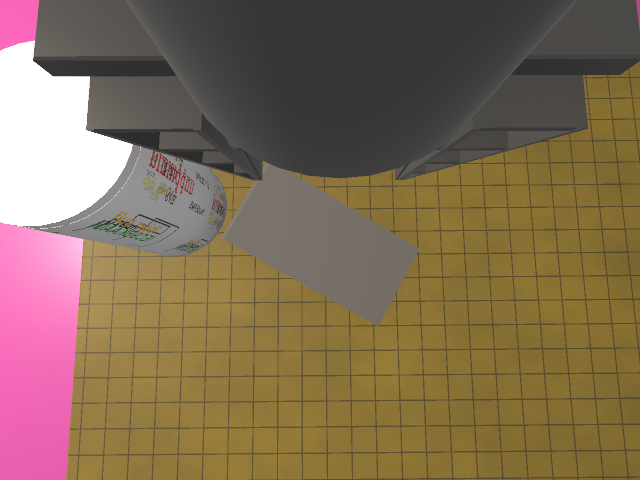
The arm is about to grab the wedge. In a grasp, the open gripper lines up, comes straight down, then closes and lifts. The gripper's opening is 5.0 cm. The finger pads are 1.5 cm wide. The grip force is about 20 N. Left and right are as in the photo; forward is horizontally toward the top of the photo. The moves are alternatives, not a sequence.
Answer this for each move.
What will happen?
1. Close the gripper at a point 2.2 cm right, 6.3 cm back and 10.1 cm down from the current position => It slips out as the fingers close.
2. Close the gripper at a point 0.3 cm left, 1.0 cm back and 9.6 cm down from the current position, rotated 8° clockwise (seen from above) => A finger hits the wedge on the way in.
